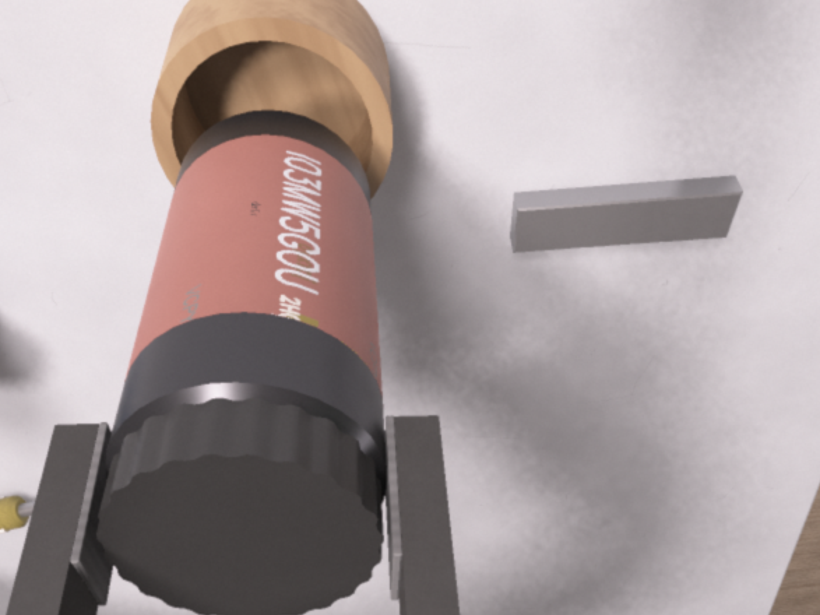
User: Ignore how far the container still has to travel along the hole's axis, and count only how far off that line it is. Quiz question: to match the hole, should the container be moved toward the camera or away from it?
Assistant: Toward it
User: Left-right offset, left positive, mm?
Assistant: -2.1 mm
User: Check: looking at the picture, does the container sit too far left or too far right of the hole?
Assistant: Too far right
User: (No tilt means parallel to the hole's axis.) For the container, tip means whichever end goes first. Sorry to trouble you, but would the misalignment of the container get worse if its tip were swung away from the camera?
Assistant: Yes
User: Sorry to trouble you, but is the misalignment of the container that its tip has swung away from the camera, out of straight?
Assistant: Yes
